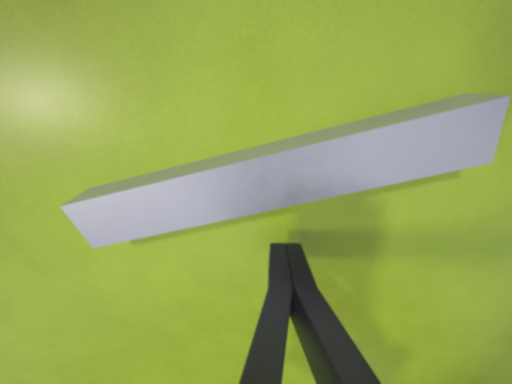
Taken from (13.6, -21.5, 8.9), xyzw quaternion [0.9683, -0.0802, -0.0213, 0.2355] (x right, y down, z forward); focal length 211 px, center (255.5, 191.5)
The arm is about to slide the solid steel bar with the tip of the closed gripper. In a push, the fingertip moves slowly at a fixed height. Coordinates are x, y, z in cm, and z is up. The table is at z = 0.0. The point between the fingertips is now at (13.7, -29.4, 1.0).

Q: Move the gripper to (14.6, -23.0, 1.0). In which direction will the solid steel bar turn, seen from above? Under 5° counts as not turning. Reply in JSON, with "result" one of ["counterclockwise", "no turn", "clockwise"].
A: {"result": "counterclockwise"}
